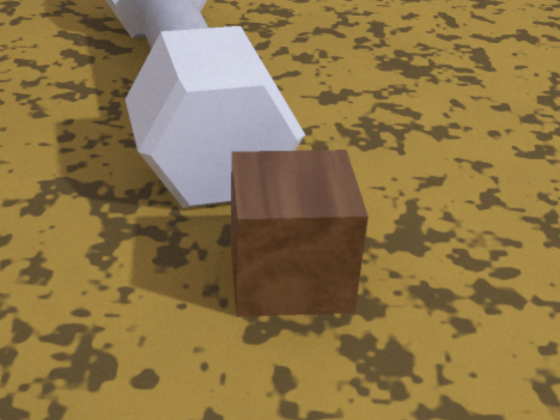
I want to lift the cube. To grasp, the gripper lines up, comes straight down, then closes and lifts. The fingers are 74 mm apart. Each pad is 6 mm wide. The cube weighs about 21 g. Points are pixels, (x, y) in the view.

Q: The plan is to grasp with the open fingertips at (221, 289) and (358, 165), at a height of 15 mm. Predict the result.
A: It's held firmly, and lifts cleanly.
